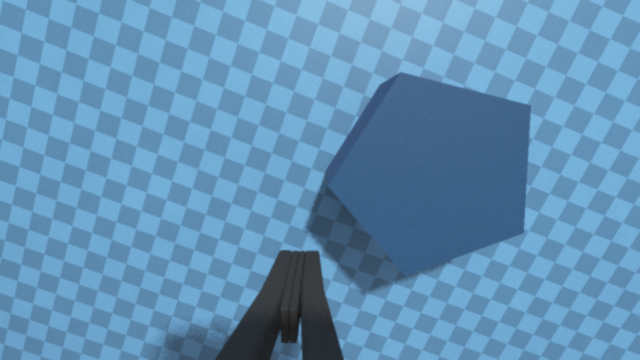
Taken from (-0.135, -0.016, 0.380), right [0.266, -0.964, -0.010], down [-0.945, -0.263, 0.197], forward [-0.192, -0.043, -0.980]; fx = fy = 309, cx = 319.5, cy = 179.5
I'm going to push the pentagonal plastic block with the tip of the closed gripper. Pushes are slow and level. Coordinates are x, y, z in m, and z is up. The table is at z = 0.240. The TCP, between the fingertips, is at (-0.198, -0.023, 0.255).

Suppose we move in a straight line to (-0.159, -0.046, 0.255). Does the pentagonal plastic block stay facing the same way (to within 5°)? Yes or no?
Yes
